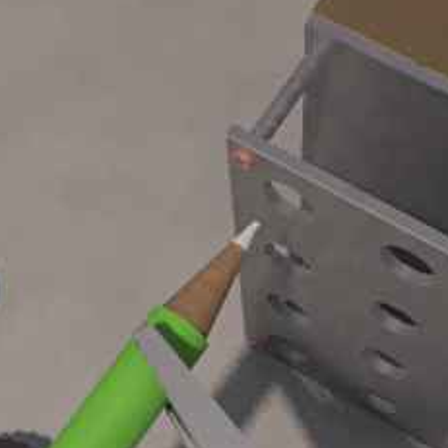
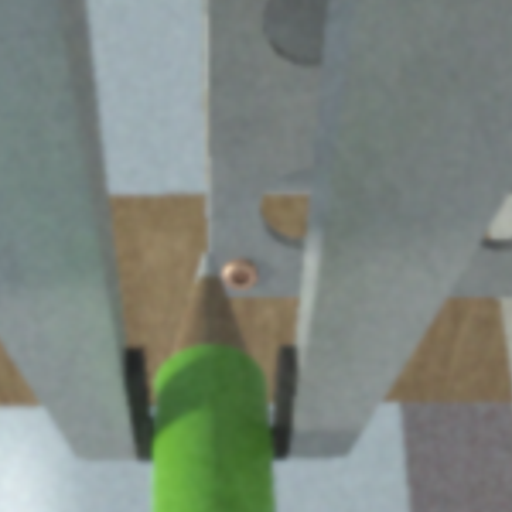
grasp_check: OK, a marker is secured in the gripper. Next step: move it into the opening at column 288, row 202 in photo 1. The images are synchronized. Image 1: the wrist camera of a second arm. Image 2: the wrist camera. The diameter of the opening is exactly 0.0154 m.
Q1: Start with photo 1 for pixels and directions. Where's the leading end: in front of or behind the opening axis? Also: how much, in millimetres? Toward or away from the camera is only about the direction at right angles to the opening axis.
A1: in front, 15.8 mm
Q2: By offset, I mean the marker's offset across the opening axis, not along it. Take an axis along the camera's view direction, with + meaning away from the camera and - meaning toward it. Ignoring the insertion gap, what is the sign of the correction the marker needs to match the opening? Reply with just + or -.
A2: +
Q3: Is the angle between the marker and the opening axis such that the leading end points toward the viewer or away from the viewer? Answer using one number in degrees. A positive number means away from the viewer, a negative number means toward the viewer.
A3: -1
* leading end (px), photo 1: [257, 222]
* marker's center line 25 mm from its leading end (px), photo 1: [195, 307]
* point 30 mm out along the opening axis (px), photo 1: [222, 297]
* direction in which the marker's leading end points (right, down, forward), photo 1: [0.56, -0.79, 0.26]
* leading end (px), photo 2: [208, 257]
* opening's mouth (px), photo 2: [307, 210]
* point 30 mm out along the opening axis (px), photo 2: [321, 317]
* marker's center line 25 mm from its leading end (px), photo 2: [210, 361]
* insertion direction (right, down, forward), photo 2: [0.00, -0.68, 0.73]
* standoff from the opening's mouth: 15.8 mm
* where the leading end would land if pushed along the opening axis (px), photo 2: [207, 204]
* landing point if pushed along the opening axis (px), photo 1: [292, 171]
